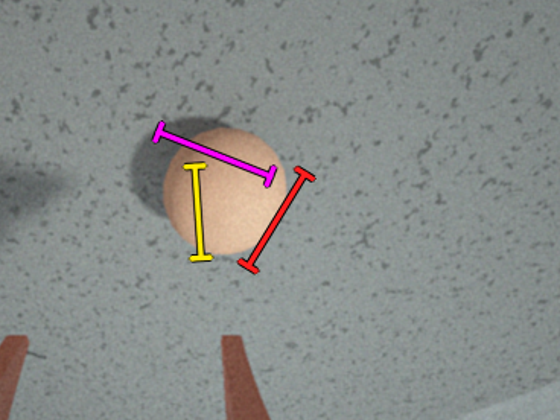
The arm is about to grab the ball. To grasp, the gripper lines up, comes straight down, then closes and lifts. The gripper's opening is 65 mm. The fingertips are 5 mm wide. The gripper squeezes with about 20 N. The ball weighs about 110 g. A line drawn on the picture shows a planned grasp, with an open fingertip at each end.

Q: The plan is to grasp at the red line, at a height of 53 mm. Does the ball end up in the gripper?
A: No.
